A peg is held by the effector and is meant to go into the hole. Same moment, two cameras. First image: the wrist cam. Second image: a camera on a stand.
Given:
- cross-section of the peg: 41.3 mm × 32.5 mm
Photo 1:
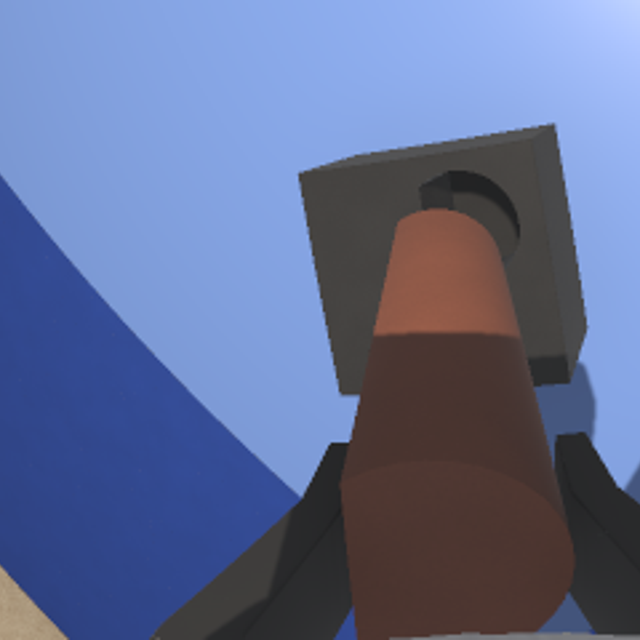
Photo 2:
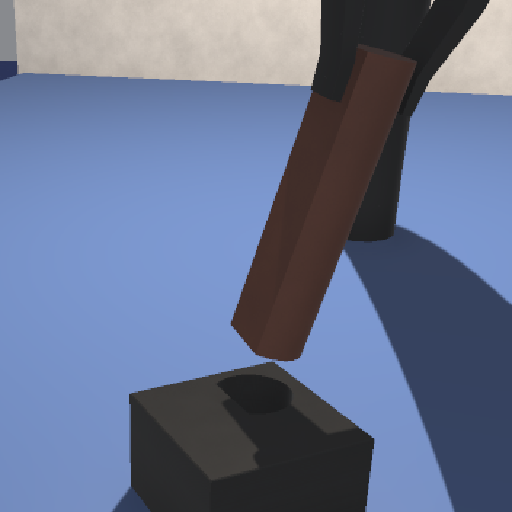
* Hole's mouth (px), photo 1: [460, 229]
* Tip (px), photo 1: [437, 271]
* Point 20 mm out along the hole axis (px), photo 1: [445, 242]
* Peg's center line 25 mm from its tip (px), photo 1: [437, 297]
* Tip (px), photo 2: [262, 341]
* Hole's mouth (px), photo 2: [252, 393]
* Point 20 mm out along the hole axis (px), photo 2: [254, 360]
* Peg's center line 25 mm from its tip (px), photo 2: [278, 298]
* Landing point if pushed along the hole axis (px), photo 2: [259, 398]
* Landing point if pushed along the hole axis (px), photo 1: [464, 246]
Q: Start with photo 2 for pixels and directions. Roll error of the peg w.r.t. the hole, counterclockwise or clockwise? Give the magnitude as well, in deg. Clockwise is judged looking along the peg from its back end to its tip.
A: 8 degrees clockwise
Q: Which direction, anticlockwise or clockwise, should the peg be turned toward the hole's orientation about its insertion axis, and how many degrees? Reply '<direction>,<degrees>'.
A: anticlockwise,8
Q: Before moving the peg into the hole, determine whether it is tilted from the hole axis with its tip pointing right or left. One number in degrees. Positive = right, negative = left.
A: -15
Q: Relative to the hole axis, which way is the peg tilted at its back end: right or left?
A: Right
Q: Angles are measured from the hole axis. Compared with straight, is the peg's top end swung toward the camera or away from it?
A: The top end is swung away from the camera.
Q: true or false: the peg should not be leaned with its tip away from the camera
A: false
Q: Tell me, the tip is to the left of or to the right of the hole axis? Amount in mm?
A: 3.8 mm right
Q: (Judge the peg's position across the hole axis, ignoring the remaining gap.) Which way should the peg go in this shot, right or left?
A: It should go left.
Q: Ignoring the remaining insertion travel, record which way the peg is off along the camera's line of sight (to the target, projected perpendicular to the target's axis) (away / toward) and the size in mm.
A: Toward, 5.3 mm
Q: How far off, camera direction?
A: 5.3 mm too close to the camera.
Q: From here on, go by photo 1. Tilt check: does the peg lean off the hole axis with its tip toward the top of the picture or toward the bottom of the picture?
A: Up
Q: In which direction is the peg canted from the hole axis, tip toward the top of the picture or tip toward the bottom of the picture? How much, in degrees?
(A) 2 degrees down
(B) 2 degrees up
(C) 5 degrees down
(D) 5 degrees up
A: B
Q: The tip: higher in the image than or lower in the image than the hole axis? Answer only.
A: Lower
